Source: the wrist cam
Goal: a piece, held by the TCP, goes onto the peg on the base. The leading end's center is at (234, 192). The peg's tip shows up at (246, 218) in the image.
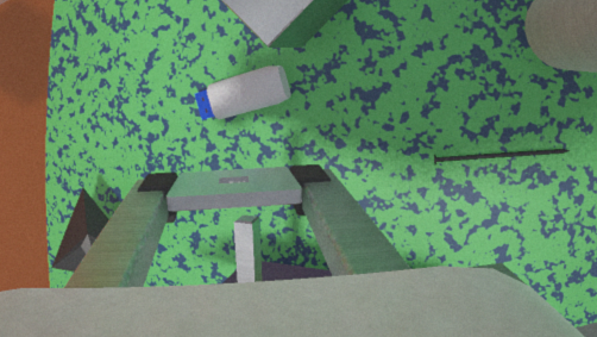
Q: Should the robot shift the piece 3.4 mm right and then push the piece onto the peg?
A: Not yet. Tilt the piece's rear end 4 degrees towards the camera, pivoting on its leading end. Turn it 26 degrees clockwise, as seen from its rear end. Then make that move, and slide it straight on.
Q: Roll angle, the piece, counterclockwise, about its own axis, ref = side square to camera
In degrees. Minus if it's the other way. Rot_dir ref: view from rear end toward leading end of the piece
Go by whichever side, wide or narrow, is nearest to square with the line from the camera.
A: -1
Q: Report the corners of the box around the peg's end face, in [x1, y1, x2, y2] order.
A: [236, 214, 257, 221]
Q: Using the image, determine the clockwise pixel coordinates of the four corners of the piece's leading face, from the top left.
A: (181, 184), (287, 177), (302, 204), (167, 212)
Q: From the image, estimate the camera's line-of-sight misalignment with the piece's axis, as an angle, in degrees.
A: 77 degrees
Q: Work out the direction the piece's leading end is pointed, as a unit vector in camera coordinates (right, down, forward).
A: [0.05, 0.97, 0.24]
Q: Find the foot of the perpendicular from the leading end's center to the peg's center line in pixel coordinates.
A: (245, 191)
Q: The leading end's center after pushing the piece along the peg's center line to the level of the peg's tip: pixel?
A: (236, 219)
